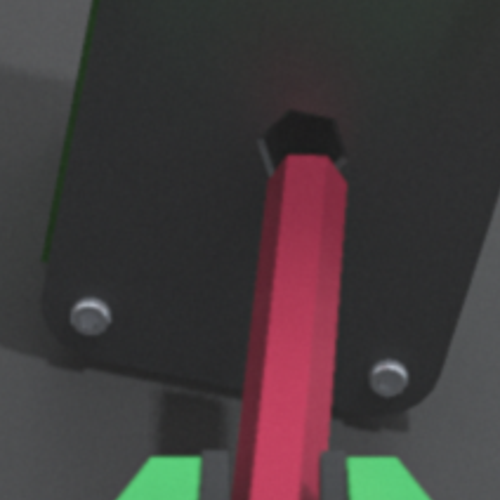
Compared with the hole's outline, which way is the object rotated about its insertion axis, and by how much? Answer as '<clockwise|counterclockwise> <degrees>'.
counterclockwise 13
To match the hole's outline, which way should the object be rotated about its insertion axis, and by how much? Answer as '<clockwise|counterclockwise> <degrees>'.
clockwise 13
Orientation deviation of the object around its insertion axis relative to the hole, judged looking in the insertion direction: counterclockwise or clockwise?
counterclockwise
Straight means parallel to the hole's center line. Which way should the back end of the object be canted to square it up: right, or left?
It should be canted right.
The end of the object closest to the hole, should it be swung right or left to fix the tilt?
It should be swung left.
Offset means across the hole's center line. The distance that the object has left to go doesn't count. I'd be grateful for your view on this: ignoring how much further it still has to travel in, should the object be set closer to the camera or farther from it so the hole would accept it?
closer
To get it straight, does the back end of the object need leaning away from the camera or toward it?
Toward the camera
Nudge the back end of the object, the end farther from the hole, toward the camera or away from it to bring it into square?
Toward the camera
